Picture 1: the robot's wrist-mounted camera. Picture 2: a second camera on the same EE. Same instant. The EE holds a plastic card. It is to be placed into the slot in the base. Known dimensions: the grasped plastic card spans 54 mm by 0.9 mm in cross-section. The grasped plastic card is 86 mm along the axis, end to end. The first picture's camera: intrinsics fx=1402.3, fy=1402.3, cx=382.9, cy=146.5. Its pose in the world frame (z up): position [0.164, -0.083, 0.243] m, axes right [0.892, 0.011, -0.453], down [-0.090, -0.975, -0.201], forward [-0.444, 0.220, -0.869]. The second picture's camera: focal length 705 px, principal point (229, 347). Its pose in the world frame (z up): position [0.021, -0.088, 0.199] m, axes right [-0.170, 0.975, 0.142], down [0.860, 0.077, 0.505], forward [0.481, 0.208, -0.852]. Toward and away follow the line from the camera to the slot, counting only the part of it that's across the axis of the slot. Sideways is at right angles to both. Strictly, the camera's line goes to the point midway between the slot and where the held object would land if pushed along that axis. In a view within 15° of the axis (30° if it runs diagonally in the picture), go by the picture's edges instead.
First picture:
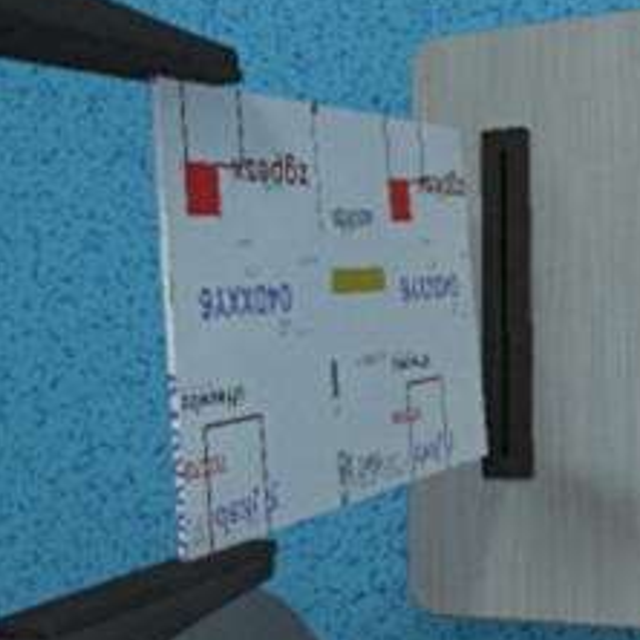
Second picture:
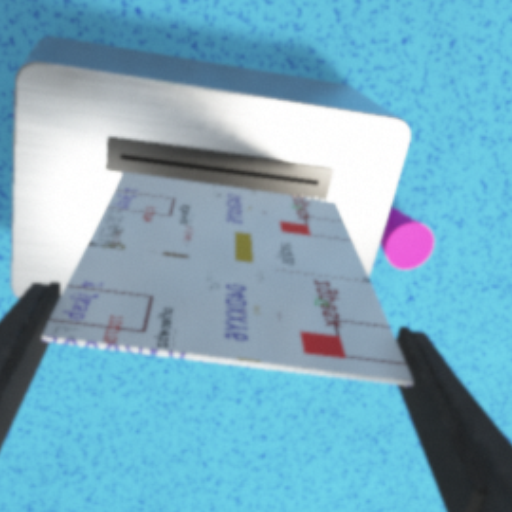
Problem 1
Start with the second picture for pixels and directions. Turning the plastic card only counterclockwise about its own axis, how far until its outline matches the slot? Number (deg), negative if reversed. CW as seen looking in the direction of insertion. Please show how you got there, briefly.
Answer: Across its leading end, its midline runs from (127, 174) to (330, 202)
Matched to the slot, that would run from (128, 171) to (329, 205)
So it's rolled about 2° counterclockwise
Answer: -2
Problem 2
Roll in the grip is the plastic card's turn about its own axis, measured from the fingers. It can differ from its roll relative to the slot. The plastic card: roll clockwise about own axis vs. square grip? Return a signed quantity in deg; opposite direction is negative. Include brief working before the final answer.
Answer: Across its leading end, its midline runs from (127, 174) to (330, 202)
Square in the fingers, that would run from (127, 174) to (330, 202)
So it's rolled about 0°
Answer: 0
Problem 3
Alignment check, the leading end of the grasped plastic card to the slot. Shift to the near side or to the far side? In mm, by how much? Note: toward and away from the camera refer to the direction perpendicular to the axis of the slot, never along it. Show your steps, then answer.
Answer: The second picture: leading end at (230, 188), slot at (222, 170)
The first picture: leading end at (470, 289), slot at (504, 299)
Let g be the gap along the axis, d the offset away from the second picture's camera, and s the offset to the right in the second picture
s ≈ -0.1 mm
In the second picture it looks 4.8 mm out along the axis: 0.31 g + 0.95 d = 4.8
In the first picture it looks 5.8 mm out along the axis: 0.39 g - 0.58 d + 0.71 s = 5.8
Solving: g = 15.2 mm, d = 0.1 mm
Answer: 0.1 mm to the near side
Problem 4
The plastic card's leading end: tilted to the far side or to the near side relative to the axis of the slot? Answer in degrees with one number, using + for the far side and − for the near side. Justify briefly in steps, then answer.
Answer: If it were straight, the plastic card would be seen about 20° from end-on
It's seen about 16° from end-on
Its back end leans 20 - 16 = 4° to the near side, so its leading end points to the far side
Answer: 4
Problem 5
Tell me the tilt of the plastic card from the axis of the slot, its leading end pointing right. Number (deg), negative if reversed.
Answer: 7
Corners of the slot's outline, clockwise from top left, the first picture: (499, 154), (506, 153), (509, 451), (502, 451)
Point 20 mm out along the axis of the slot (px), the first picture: (458, 286)
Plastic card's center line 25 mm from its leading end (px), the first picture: (405, 295)
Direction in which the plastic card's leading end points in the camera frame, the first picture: [0.45, 0.06, 0.89]
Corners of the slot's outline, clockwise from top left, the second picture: (124, 154), (315, 180), (314, 184), (124, 159)
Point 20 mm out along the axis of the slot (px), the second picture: (233, 194)
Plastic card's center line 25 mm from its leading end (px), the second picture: (230, 221)
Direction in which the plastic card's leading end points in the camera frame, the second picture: [0.00, -0.49, 0.87]
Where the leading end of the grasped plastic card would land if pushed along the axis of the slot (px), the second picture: (222, 170)
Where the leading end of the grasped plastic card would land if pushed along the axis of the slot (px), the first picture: (505, 299)
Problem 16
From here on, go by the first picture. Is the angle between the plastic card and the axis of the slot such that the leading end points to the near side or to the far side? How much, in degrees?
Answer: 2° to the far side
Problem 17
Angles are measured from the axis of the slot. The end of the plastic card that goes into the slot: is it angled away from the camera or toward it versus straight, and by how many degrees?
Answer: Away from the camera, 2°
